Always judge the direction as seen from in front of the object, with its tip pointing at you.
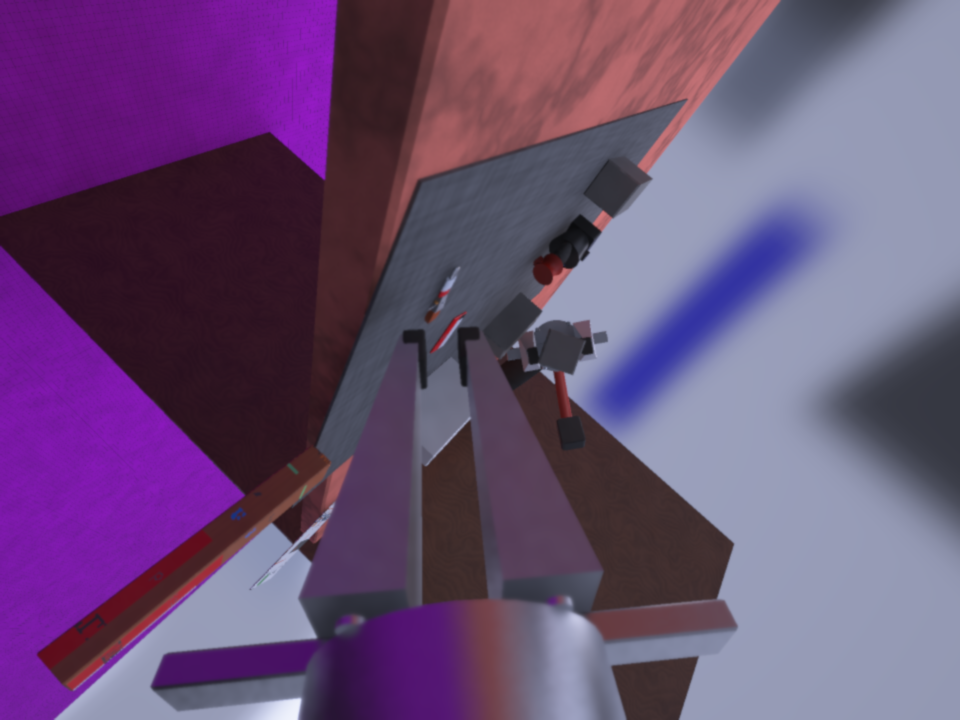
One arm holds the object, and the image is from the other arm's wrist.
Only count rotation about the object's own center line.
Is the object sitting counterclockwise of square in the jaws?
No

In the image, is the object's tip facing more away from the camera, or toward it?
Toward
